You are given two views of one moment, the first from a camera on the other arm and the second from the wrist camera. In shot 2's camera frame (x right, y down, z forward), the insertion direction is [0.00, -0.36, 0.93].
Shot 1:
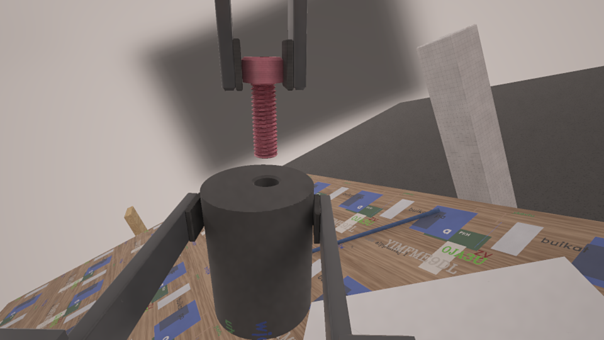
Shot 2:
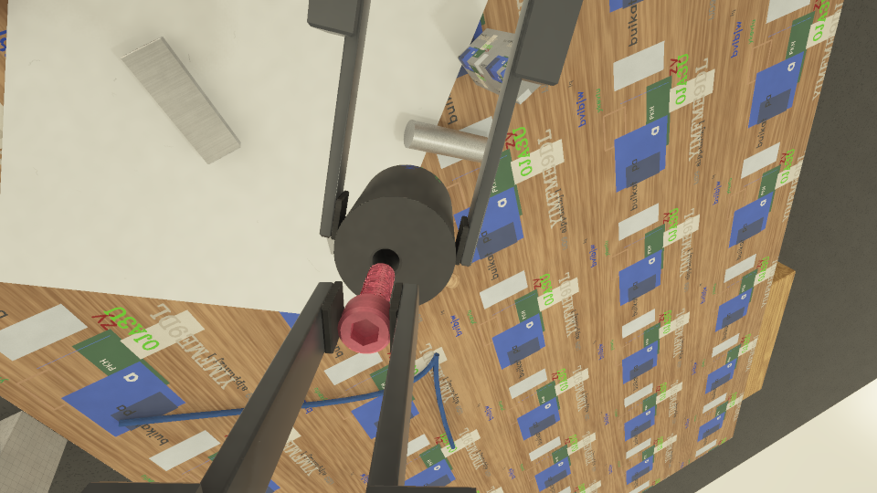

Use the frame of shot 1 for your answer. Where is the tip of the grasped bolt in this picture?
(265, 155)
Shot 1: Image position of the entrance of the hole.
(266, 180)
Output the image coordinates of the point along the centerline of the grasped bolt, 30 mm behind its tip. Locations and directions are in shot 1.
(263, 80)
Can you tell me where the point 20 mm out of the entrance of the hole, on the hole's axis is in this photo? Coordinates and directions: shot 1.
(264, 135)
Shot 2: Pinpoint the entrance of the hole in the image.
(385, 262)
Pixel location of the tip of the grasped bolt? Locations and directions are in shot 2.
(381, 275)
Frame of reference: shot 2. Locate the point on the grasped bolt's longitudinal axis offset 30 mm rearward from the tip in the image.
(369, 317)
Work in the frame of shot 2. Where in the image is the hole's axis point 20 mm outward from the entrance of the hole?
(378, 285)
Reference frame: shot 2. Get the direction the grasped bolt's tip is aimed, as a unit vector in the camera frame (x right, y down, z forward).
[0.00, -0.37, 0.93]
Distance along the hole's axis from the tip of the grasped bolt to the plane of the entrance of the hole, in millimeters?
11.7 mm
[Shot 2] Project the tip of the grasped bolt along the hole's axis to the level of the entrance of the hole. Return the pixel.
(385, 262)
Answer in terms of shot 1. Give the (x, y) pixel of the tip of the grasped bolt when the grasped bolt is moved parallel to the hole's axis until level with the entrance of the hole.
(266, 180)
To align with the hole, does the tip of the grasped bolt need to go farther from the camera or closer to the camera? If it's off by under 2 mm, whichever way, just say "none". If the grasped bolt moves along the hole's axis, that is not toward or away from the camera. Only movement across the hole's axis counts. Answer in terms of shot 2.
none
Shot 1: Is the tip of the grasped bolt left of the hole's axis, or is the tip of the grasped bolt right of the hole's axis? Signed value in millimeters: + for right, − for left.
0.1
